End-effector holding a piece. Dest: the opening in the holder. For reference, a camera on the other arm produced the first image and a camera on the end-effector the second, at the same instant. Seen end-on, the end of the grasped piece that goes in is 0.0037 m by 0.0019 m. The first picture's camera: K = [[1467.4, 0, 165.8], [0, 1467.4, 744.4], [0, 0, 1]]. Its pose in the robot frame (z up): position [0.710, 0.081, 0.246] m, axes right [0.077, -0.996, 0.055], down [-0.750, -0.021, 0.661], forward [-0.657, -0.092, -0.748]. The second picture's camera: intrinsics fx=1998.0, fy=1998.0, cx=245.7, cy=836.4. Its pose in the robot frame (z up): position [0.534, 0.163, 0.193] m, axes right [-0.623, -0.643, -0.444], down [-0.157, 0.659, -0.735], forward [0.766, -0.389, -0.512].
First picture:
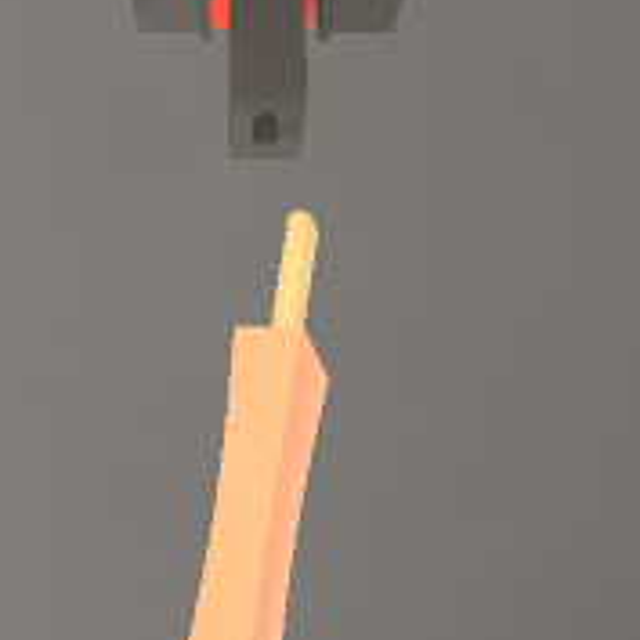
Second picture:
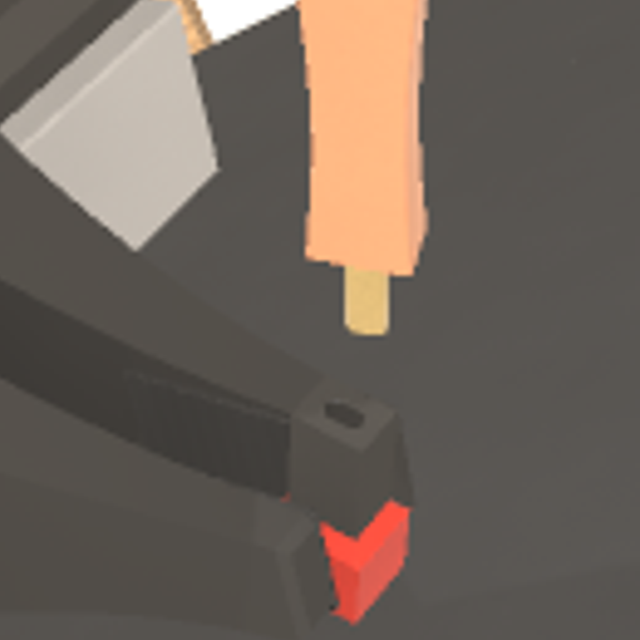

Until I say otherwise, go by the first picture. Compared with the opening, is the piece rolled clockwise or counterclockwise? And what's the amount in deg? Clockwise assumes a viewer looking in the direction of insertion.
Hard to tell from this view: somewhere between 3° clockwise and 27° counterclockwise. A closer look or another angle would help.

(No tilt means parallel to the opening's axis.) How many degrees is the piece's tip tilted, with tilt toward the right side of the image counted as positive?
9°

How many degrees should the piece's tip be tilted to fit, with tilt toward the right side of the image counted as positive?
-9°
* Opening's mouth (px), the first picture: (266, 129)
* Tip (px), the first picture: (303, 223)
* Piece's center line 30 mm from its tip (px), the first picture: (246, 584)
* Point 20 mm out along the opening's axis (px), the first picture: (270, 358)
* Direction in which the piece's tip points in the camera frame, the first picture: [0.16, -0.97, 0.19]
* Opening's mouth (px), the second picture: (344, 412)
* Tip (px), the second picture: (366, 325)
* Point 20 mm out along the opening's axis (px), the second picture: (355, 240)
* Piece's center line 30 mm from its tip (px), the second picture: (364, 70)
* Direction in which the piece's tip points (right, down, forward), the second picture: [0.06, 0.37, 0.93]
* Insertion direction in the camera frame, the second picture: [0.00, 0.51, 0.86]
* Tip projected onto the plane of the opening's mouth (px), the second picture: (361, 393)
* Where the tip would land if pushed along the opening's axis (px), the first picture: (301, 130)
